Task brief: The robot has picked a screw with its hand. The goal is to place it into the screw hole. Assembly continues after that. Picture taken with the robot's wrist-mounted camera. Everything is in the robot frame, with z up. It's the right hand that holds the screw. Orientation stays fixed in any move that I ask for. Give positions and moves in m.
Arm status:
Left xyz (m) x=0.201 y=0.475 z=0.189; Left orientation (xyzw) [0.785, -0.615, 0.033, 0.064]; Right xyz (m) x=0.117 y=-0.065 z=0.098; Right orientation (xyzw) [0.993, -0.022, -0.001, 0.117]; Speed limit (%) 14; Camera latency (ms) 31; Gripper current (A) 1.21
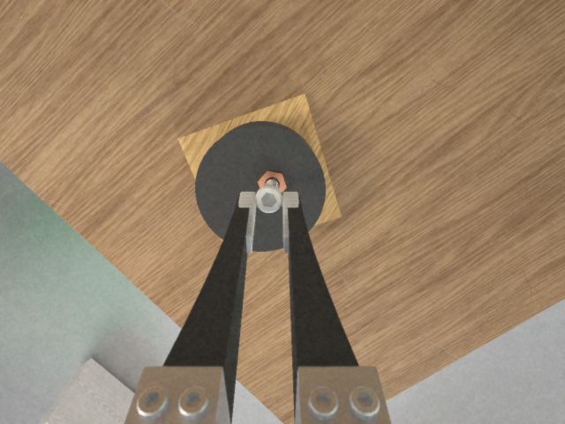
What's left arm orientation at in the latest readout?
[0.785, -0.615, 0.033, 0.064]
